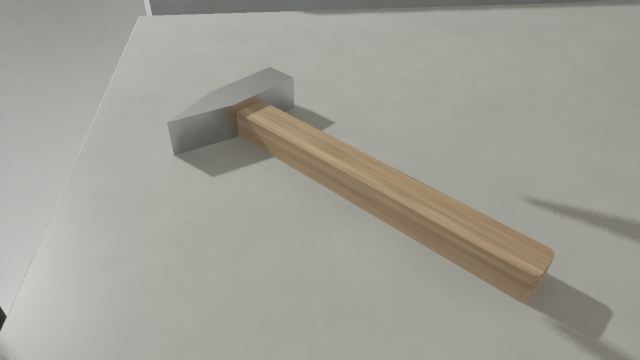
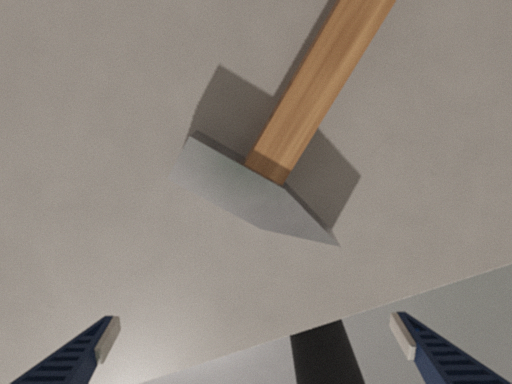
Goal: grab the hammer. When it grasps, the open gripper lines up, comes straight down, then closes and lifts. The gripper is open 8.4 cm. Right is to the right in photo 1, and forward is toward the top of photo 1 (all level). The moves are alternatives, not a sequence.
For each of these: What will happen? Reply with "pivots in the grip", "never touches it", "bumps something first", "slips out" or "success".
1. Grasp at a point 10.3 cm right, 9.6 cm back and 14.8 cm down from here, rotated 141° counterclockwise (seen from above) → pivots in the grip
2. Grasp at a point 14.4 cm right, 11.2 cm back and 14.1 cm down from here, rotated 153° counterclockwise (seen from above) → pivots in the grip
